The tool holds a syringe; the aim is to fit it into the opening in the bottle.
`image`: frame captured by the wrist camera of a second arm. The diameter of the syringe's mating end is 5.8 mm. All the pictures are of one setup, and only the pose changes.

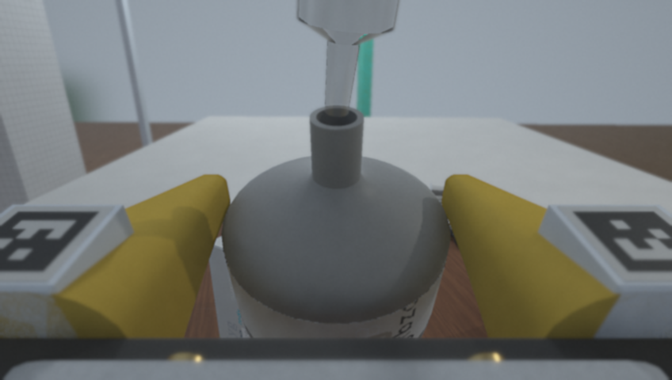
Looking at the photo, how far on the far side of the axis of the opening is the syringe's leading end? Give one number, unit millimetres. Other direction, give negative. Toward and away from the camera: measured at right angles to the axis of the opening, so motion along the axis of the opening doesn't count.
-2
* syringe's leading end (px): [336, 111]
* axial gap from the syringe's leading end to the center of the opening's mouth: 2 mm

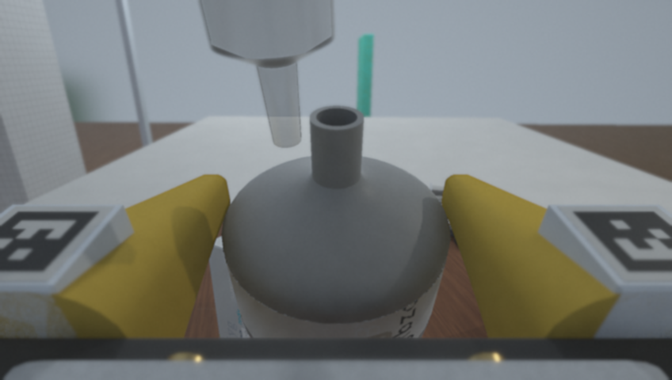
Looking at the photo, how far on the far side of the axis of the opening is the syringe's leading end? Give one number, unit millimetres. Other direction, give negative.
-14
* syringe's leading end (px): [287, 140]
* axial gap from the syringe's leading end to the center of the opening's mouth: 3 mm

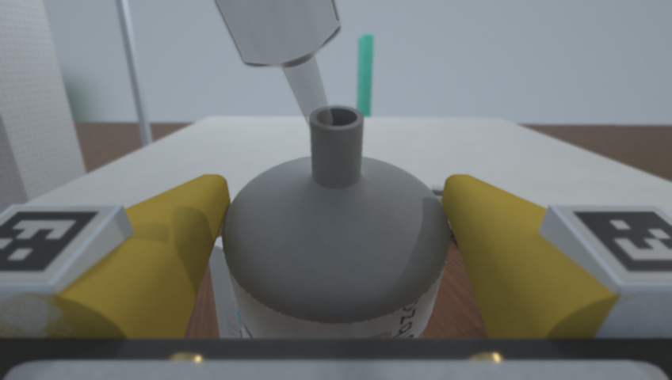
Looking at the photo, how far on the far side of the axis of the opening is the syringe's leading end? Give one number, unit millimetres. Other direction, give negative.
-5
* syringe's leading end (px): [320, 124]
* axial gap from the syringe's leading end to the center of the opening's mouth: 1 mm

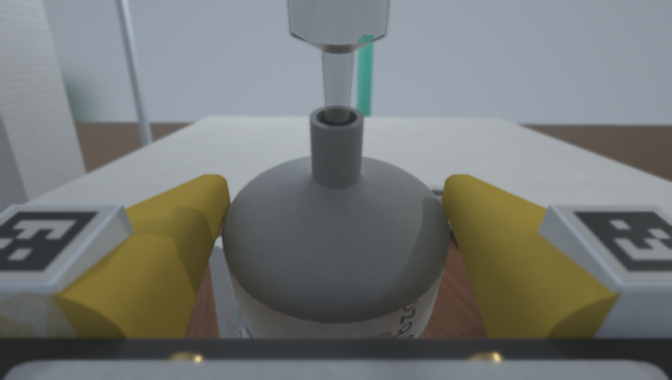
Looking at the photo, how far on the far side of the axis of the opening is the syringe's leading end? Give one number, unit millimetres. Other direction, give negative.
-1
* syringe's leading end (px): [337, 117]
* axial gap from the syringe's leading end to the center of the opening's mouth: 0 mm

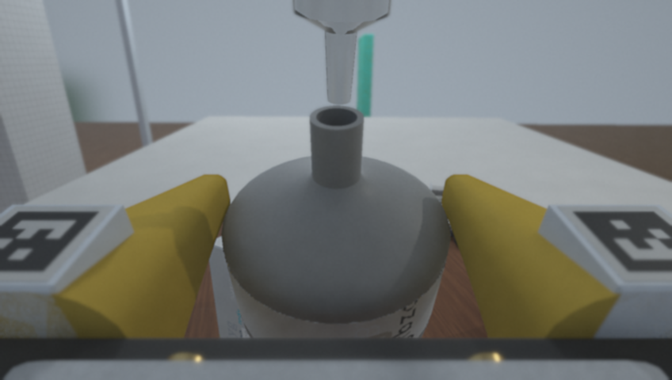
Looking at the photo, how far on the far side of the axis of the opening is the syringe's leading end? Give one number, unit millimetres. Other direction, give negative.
+1
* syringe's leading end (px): [339, 100]
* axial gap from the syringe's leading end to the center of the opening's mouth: 3 mm

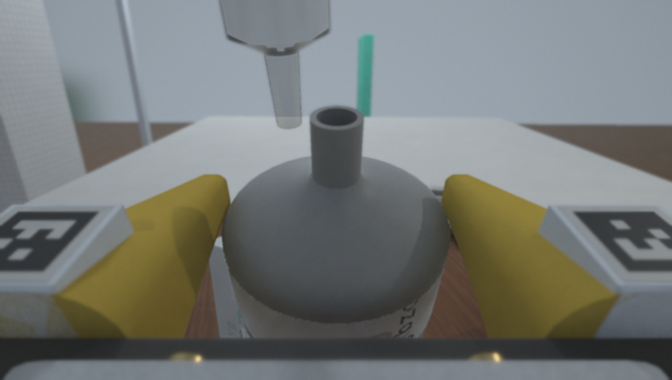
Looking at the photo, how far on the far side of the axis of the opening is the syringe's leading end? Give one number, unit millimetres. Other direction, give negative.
-5
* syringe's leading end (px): [289, 123]
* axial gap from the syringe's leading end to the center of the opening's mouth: 1 mm

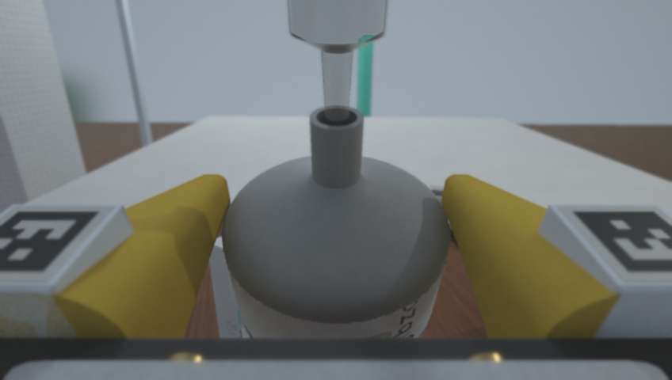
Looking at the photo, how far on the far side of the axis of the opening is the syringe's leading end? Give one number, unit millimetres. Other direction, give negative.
0
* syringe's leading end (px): [336, 116]
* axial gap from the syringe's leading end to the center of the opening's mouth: 0 mm

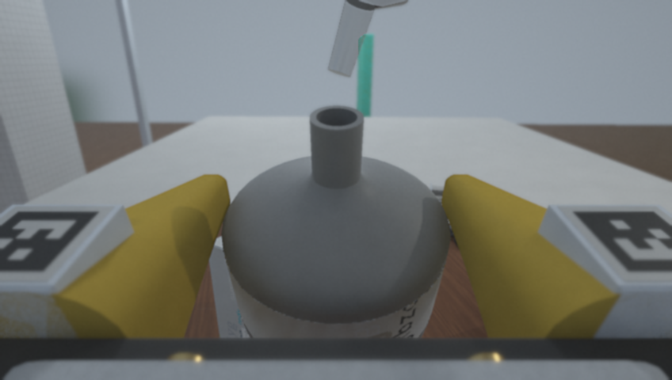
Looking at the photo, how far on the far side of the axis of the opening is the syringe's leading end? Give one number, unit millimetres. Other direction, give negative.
+2
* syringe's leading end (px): [339, 73]
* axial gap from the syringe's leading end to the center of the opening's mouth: 8 mm
